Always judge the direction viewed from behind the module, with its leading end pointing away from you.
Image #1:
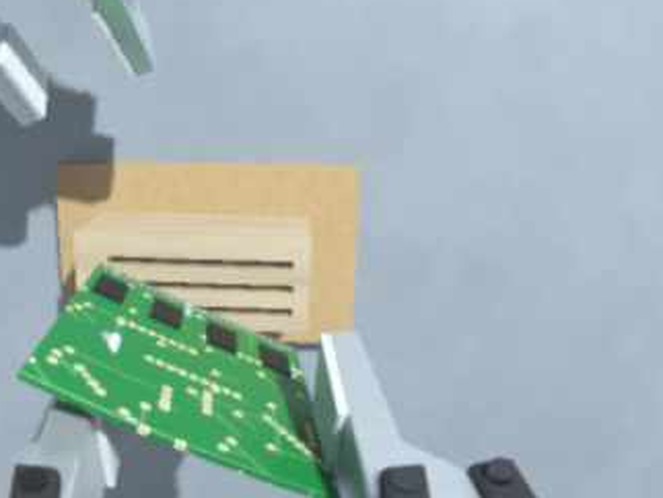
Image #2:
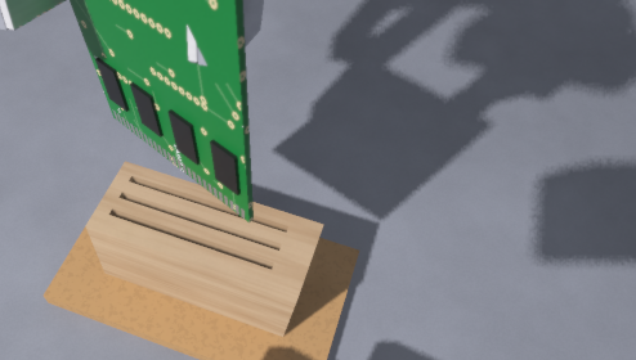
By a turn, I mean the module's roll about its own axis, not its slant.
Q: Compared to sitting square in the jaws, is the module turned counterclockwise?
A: no
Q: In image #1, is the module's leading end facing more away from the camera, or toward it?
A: away
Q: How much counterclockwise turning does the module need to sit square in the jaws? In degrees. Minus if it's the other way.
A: 24.9
